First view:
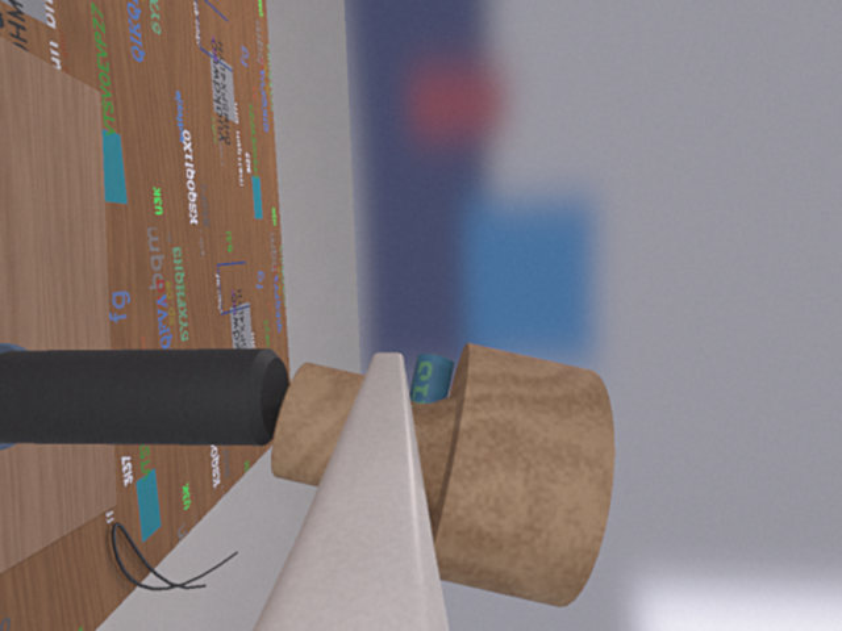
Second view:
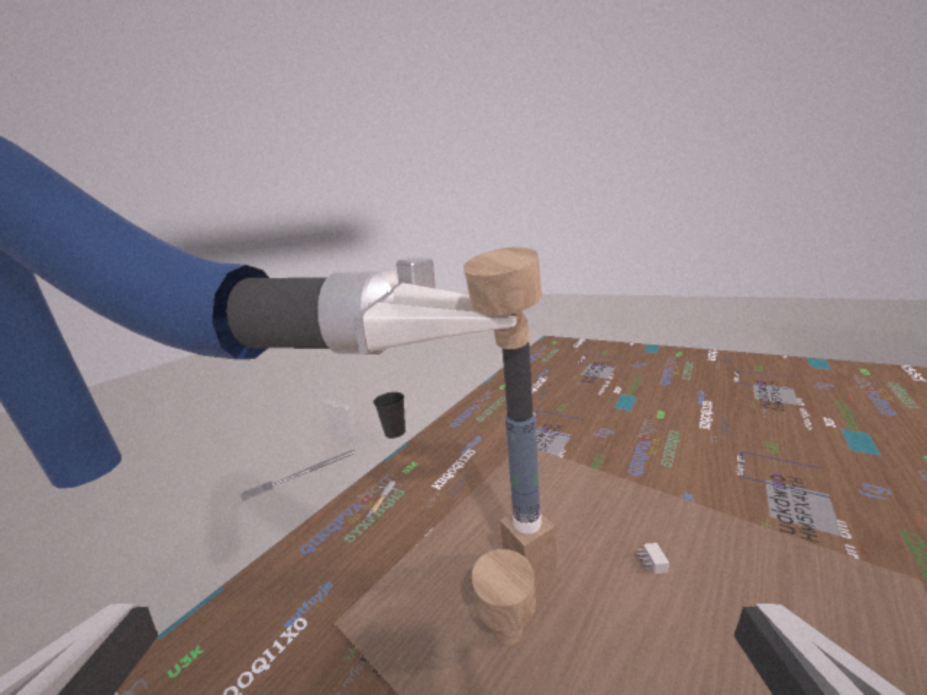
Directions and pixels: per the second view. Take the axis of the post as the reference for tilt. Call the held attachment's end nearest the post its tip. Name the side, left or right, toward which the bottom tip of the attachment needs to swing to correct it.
left

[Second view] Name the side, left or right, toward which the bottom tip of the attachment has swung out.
right

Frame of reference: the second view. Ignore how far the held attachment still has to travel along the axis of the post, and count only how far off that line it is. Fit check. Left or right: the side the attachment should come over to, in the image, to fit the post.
Right

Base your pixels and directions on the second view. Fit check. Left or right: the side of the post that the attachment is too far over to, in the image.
Left

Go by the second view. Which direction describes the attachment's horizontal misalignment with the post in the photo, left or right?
Left

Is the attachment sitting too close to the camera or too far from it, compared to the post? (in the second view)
Too close

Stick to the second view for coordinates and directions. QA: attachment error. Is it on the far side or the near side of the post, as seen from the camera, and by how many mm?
Near side, 4.6 mm

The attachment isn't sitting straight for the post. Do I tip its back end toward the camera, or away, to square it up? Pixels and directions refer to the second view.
Away

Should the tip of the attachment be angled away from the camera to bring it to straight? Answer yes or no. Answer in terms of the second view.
no

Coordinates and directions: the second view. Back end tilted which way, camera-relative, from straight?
Toward the camera.
